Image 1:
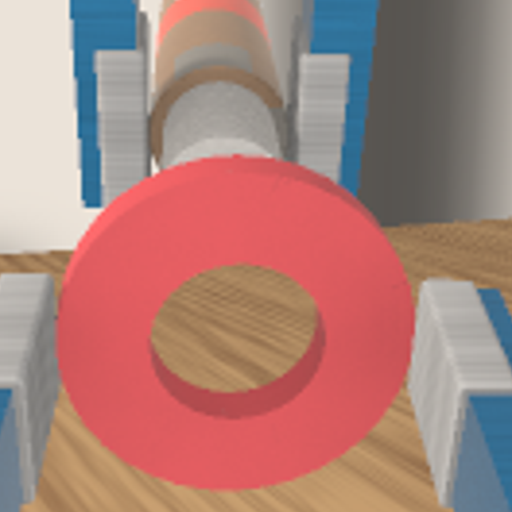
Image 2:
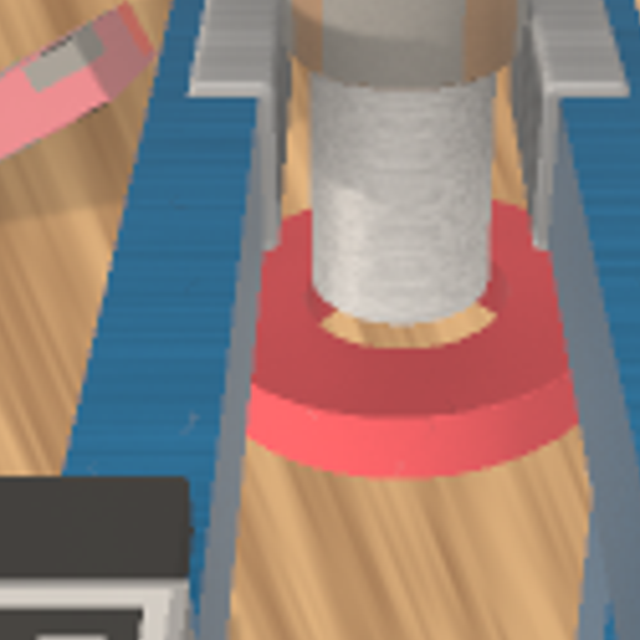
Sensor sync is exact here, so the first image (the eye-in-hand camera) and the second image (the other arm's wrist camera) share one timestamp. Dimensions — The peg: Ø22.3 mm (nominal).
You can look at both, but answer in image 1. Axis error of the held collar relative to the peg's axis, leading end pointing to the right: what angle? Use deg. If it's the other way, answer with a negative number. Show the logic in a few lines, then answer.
Leading end at (233, 319)
10 mm back along its center line: (238, 347)
If it were straight, that would be at (235, 348)
The difference has a component of 3.5 px to the right
At about 6.17 px/mm, that's 3.5 / 6.17 = 0.6 mm
Its back end leans asin(0.6 / 10) = 3° that way, so its leading end points to the left
Final answer: -3

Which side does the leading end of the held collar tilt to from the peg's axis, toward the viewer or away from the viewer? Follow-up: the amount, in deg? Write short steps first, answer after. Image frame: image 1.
If it were straight, the held collar would be seen about 29° from end-on
It's seen about 27° from end-on
Its back end leans 29 - 27 = 2° toward the viewer, so its leading end points away from the viewer
Final answer: 2 degrees away

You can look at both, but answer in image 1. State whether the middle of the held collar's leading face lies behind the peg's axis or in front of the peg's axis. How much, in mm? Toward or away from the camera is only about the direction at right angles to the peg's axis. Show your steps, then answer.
Image 1: leading end at (233, 319), peg at (224, 198)
Image 2: leading end at (406, 290), peg at (400, 273)
Let g be the gap along the axis, d the offset away from image 1's camera, and s the offset to the right in image 1
s ≈ 0.0 mm
In image 1 it looks 20.6 mm out along the axis: 0.38 g + 0.93 d = 20.6
In image 2 it looks 2.4 mm out along the axis: 0.84 g - 0.54 d + 0.03 s = 2.4
Solving: g = 13.5 mm, d = 16.6 mm
Final answer: 16.6 mm behind

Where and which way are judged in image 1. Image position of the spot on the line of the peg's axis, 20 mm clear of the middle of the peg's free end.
(227, 246)

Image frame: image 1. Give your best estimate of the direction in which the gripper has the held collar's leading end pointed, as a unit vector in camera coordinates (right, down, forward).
[-0.10, -0.48, 0.87]

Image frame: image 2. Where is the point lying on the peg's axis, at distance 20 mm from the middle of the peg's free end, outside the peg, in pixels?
(398, 401)

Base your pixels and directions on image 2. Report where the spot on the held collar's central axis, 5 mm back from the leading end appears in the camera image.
(408, 320)

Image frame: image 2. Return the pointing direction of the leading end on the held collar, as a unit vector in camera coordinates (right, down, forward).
[-0.05, -0.93, -0.37]

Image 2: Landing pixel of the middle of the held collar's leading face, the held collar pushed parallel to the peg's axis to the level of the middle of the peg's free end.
(407, 206)

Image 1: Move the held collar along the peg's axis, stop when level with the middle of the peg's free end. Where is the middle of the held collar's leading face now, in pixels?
(230, 283)

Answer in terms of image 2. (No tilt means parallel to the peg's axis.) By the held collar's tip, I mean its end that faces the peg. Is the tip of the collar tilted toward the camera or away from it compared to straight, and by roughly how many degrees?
Away from the camera, 2°
